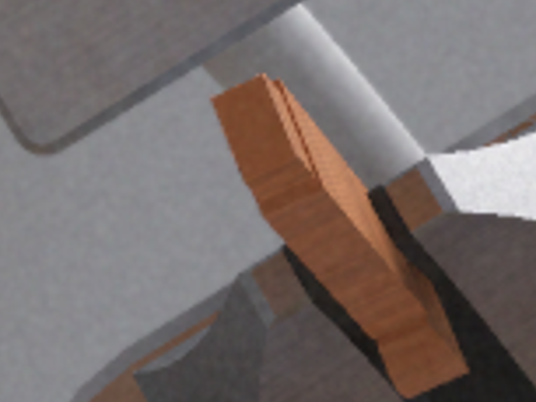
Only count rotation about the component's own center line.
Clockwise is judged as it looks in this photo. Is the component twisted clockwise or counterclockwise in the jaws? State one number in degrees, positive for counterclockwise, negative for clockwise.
-7
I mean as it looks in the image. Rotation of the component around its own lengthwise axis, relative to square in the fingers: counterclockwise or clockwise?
Clockwise
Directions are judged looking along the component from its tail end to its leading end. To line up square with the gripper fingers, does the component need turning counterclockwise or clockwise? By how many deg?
Clockwise, 7 degrees
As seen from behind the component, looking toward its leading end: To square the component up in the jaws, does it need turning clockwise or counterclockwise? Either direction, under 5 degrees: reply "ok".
Clockwise
